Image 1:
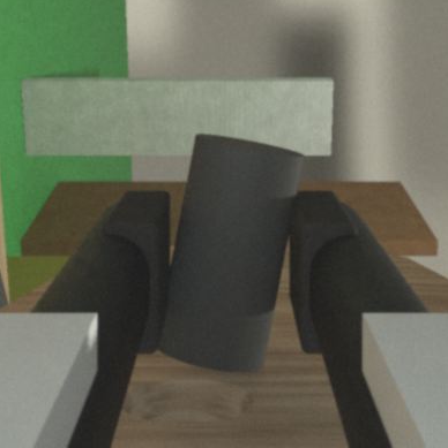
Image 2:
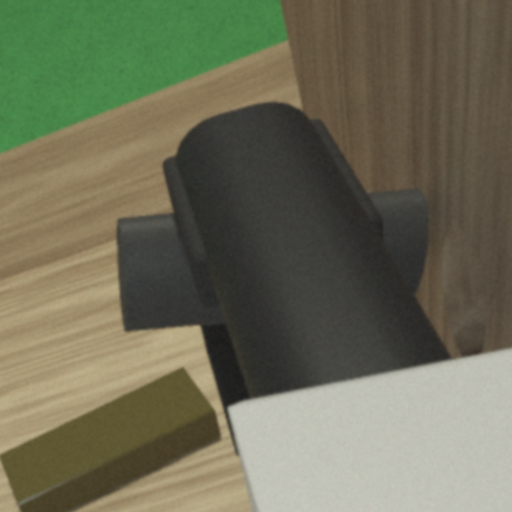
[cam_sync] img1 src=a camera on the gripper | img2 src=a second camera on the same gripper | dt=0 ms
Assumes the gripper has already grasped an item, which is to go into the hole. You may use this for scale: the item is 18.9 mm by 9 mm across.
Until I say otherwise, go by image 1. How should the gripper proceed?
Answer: Swing the item's back end 11° to the left, pivoting on its tip. Move the item 3.9 mm to the left and 6.3 mm nearer to the camera. Then guide it straight in.
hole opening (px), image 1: x=185, y=399
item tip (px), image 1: x=209, y=354
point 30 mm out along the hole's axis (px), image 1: x=185, y=213
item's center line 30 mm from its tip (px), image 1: x=242, y=182
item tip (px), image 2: x=408, y=250
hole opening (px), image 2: x=462, y=298
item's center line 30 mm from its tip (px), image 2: x=171, y=272
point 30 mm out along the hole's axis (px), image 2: x=218, y=350
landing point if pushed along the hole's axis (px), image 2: x=440, y=243
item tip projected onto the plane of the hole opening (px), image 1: x=209, y=377

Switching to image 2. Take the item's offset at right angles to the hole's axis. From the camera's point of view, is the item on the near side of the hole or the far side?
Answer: The far side.
